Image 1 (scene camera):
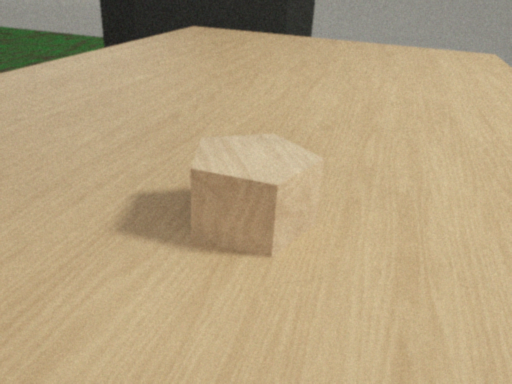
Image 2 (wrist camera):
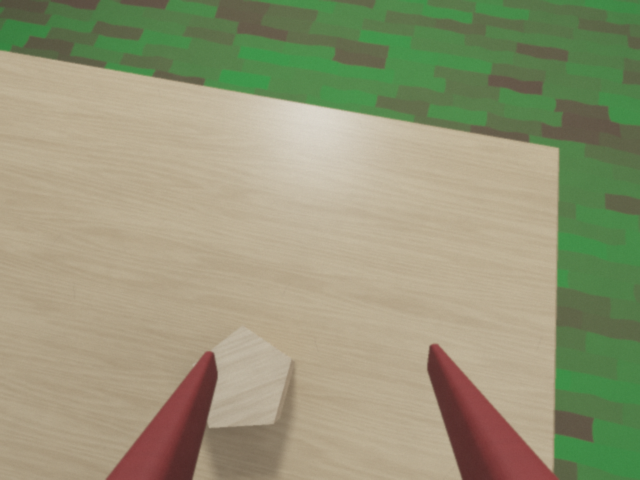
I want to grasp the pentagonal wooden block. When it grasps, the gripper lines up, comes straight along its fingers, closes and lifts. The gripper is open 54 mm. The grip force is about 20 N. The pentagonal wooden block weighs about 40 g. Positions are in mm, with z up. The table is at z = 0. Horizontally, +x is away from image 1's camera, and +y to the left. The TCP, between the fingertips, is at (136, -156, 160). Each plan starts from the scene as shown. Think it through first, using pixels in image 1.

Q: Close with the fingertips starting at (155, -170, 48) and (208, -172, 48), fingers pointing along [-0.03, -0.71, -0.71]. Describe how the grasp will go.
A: Open fingertips: (303, 141) and (297, 100)
Their height above the table: 48 mm
Way in: clear.
Between the pads: nothing. They close 19 mm to the side of it.
Answer: The fingers miss it, and close on air.

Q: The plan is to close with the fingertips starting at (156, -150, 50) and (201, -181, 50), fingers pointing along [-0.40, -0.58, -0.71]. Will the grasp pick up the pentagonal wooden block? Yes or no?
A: Open fingertips: (245, 133) and (317, 103)
Their height above the table: 50 mm
Way in: clear.
Between the pads: nothing. They close 20 mm to the side of it.
Answer: No

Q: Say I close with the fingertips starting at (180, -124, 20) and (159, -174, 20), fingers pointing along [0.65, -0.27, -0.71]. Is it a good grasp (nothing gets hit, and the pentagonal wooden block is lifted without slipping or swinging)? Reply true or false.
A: Open fingertips: (181, 179) and (303, 207)
Their height above the table: 20 mm
Way in: clear.
The fingers overlap it by 17 mm from their tips.
Width at the pads: 42 mm
Once gripped, the pads press on it about 20° from head-on.
Weight: about 40 g
Center of mass: (251, 188)
The pads can hold that.
Answer: true

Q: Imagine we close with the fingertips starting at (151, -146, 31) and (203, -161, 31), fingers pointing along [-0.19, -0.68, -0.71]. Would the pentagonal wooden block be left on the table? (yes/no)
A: Open fingertips: (232, 186) and (269, 139)
Their height above the table: 31 mm
Way in: a finger hits the pentagonal wooden block at (255, 135).
Answer: yes

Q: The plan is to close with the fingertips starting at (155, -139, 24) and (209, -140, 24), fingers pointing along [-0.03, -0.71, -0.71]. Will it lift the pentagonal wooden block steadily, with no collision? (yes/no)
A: Open fingertips: (211, 199) and (225, 147)
Their height above the table: 24 mm
Way in: clear.
The fingers overlap it by 13 mm from their tips.
Width at the pads: 42 mm
Once gripped, the pads press on it about 20° from head-on.
Weight: about 40 g
Center of mass: (251, 188)
The pads can hold that.
Answer: yes
